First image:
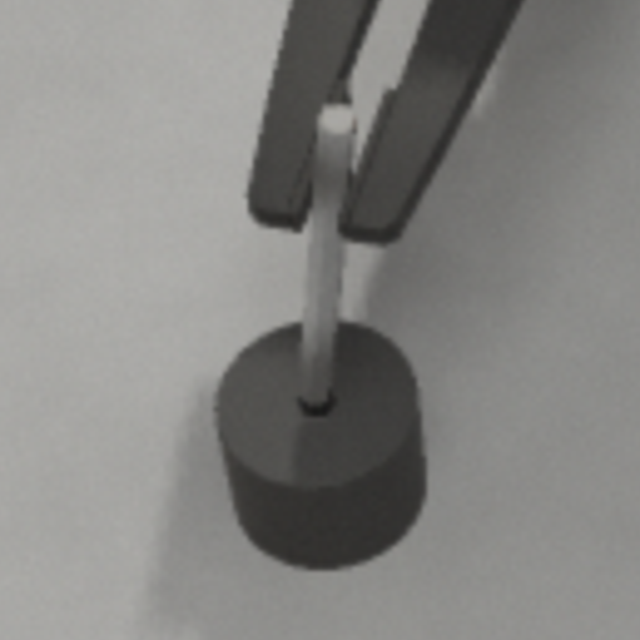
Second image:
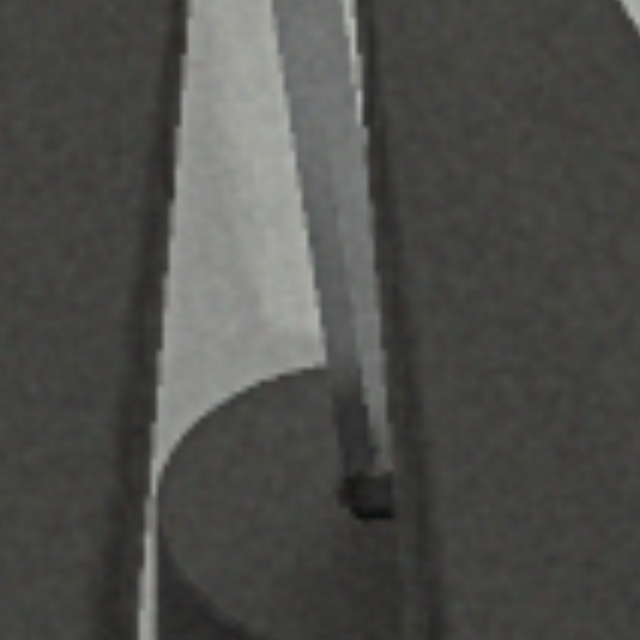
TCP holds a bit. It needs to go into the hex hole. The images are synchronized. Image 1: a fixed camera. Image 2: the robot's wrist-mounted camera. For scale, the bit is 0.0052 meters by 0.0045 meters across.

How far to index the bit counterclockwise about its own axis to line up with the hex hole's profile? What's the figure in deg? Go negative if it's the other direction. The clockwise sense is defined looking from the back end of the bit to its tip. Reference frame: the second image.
-20
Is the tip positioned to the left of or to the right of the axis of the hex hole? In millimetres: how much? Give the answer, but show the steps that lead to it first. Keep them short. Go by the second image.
Tip at [376, 455], hex hole at [375, 491]
Gap along the axis ≈ 2.6 mm
Pushed straight in, it lands at [375, 491]
Its miss has a component of 0.1 px right
Scale that way ≈ 14.96 px/mm
Offset = 0.1 / 14.96 = 0.0 mm
Answer: 0.0 mm
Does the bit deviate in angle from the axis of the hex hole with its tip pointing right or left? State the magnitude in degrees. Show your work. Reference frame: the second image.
Tip at [376, 455]
30 mm back along its center line: [313, 37]
If it were straight, that would be at [380, 34]
The difference has a component of 66.8 px left
At about 15.51 px/mm, that's 66.8 / 15.51 = 4.3 mm
Its back end leans asin(4.3 / 30) = 8° that way, so its tip points right
Answer: Right, 8°
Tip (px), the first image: [314, 392]
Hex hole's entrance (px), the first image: [316, 402]
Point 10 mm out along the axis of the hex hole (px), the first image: [310, 362]
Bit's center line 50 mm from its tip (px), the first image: [332, 188]
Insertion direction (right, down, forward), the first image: [0.00, 0.66, 0.75]
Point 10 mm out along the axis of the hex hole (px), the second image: [377, 355]
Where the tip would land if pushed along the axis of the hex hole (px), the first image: [316, 402]
